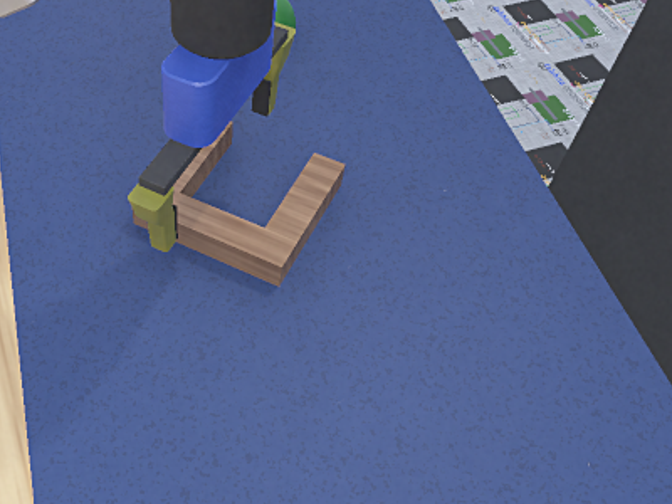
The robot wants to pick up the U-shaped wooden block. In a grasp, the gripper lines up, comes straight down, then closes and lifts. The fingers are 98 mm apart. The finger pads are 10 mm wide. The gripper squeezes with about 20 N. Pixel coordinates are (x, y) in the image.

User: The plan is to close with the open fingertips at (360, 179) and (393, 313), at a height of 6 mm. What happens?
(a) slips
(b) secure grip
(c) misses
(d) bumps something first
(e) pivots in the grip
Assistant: c
